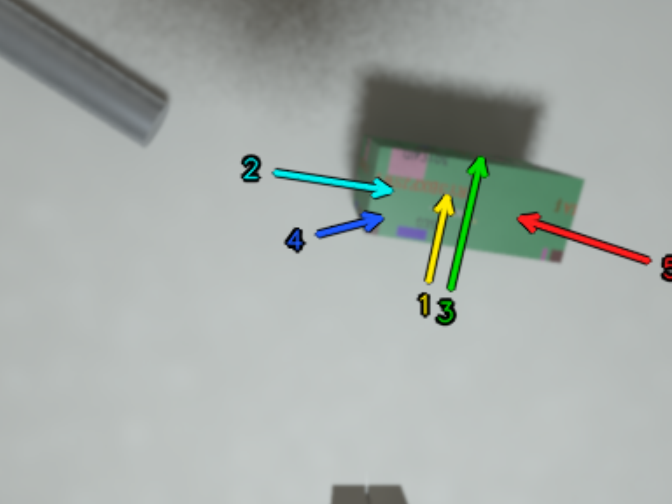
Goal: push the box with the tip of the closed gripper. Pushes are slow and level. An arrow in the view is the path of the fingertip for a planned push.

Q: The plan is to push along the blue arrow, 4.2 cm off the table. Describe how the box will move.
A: It slides along with almost no turn.
